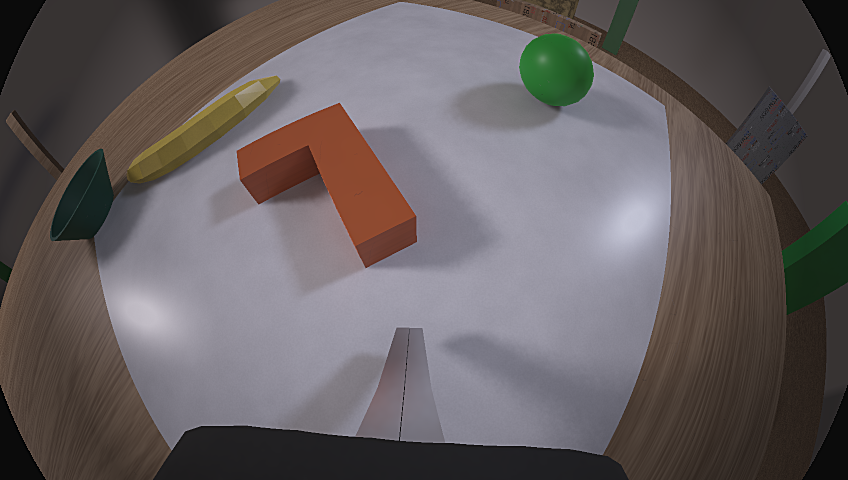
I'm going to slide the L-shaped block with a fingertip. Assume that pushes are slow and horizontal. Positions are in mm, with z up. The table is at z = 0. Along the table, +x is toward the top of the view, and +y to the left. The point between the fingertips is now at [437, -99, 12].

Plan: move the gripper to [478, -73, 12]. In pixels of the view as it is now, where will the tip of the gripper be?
[351, 235]

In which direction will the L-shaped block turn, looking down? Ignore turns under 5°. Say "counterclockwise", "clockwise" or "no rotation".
no rotation

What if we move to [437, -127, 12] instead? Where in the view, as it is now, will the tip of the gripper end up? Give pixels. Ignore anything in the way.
[483, 333]
